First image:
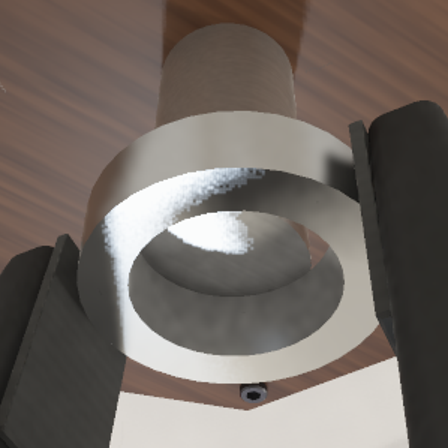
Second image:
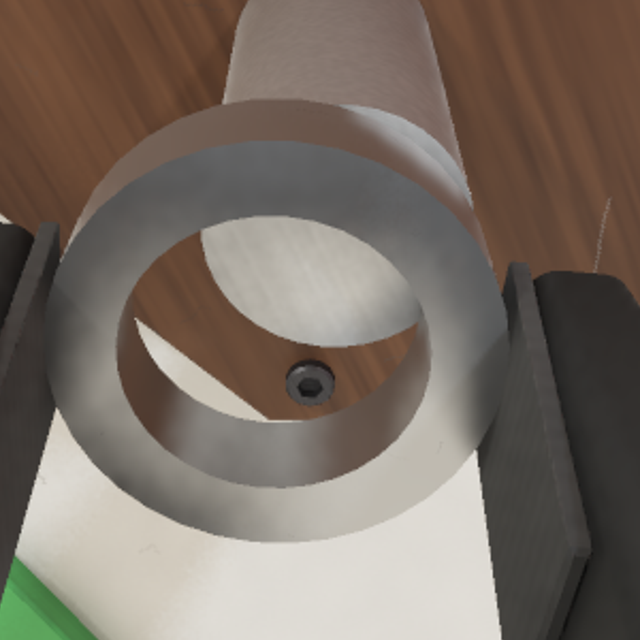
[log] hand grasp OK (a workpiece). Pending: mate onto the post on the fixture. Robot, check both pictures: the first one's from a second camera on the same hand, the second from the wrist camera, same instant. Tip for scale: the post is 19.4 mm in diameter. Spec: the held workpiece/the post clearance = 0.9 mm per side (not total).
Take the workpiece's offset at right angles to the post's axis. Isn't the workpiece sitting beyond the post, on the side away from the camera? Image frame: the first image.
No
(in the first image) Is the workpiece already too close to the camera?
Yes
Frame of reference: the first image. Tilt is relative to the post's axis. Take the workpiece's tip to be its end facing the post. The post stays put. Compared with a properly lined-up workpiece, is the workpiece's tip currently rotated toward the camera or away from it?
The tip is rotated 2° toward the camera.
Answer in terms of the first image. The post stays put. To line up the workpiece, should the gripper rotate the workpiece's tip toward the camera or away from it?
Rotate the tip 2° away from the camera.
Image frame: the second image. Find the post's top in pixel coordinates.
(336, 232)
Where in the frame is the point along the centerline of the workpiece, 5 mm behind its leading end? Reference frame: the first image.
(234, 264)
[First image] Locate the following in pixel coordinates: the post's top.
(223, 270)
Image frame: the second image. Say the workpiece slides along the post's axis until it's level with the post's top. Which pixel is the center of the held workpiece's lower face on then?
(275, 295)
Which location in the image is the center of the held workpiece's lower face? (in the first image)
(233, 230)
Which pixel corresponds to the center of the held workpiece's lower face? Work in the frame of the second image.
(275, 302)
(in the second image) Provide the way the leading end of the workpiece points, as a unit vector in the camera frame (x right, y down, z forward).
[0.10, -0.48, 0.87]
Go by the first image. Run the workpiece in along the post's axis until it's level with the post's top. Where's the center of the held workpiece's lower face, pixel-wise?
(233, 224)
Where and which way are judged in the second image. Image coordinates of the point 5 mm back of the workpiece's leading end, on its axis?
(273, 335)
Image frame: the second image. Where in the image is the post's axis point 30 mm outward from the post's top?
(343, 507)
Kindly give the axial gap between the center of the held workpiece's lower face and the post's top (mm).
0.9 mm
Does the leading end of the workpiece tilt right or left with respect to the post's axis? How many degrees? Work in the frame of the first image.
left, 1°
